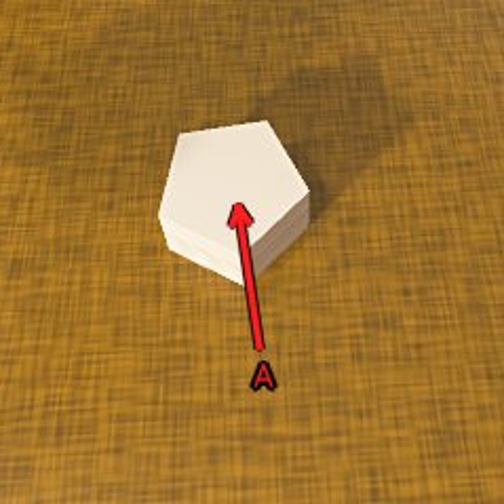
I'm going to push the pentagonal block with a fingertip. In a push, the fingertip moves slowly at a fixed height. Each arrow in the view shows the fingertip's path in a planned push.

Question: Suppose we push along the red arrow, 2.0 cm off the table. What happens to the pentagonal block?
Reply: It slides along with almost no turn.
